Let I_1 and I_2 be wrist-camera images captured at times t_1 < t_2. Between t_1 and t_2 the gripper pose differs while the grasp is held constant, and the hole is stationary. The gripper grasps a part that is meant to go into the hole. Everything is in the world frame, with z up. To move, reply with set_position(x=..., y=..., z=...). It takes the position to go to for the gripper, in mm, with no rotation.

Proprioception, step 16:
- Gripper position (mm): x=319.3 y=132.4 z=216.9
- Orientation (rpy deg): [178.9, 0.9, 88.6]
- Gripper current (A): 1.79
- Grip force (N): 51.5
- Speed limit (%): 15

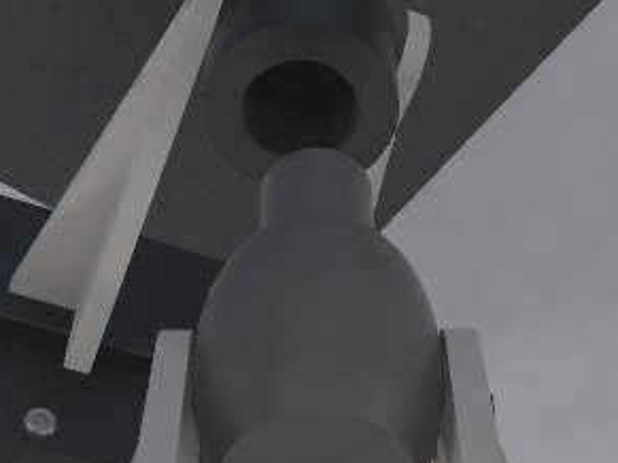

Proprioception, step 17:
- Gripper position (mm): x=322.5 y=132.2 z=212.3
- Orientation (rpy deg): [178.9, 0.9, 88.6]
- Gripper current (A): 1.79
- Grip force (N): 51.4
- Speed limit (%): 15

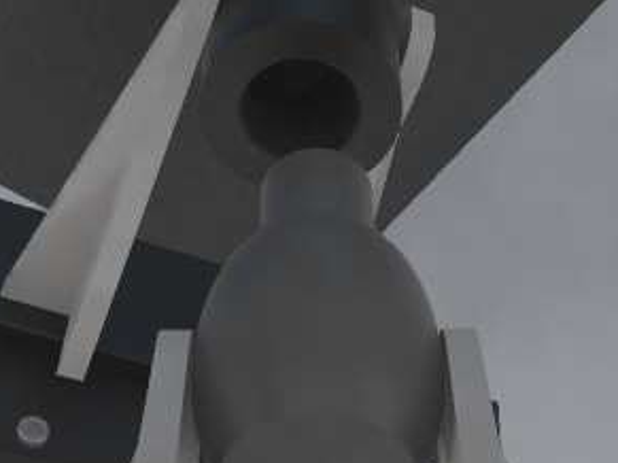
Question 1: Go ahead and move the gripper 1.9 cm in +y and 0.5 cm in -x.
set_position(x=317.5, y=151.2, z=212.3)
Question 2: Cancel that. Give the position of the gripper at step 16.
x=319.3 y=132.4 z=216.9
